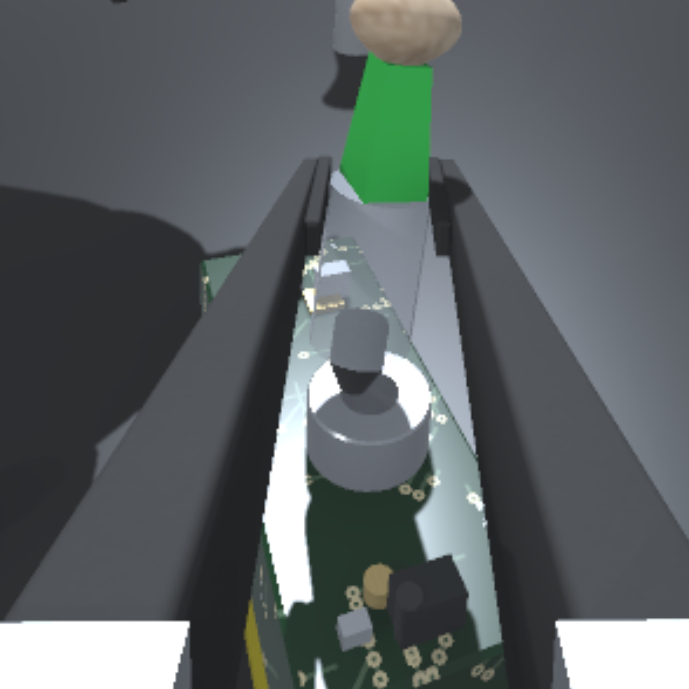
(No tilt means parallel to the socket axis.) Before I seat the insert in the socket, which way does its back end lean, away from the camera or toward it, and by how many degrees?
Away from the camera, by 6.4 degrees.
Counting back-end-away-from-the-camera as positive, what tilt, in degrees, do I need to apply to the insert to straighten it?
-6.4 degrees
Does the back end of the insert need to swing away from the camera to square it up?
No
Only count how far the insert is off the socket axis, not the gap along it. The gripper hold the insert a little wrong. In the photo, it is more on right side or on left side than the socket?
Left side
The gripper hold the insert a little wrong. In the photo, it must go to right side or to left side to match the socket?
Right side
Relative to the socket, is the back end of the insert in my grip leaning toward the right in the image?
Yes
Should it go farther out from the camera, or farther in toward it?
Farther out from the camera, 0.9 mm.
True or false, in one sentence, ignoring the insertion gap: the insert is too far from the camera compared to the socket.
False, it is not too far from the camera.
